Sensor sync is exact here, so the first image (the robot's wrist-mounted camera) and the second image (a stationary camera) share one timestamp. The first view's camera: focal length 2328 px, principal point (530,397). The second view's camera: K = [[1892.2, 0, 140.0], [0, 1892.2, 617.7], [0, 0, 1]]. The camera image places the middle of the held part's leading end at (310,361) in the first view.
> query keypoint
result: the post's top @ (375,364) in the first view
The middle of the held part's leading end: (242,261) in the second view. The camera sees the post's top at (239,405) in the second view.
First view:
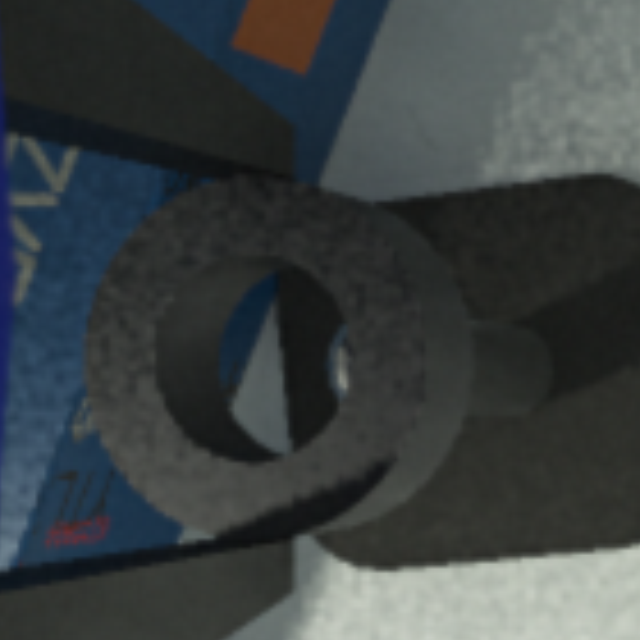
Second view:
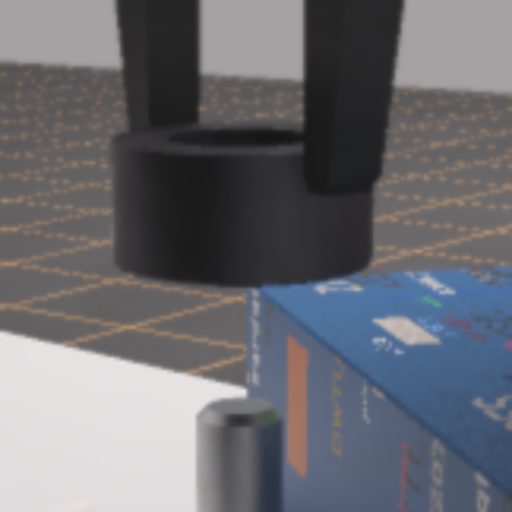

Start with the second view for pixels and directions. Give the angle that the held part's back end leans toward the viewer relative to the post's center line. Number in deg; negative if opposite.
0

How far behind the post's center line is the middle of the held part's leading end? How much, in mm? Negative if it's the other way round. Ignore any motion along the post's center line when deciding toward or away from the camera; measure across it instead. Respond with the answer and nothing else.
0.2

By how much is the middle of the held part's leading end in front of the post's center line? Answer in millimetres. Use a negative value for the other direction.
-0.2
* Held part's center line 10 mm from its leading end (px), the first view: (267,359)
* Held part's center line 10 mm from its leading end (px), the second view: (242,168)
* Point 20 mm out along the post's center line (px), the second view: (239,226)
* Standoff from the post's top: 16.1 mm
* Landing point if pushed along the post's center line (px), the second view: (242,405)
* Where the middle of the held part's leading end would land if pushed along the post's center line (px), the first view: (371,364)

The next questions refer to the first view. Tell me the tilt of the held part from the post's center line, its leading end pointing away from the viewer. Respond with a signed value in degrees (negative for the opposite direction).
0

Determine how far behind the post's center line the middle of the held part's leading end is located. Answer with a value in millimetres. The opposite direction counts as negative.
0.4
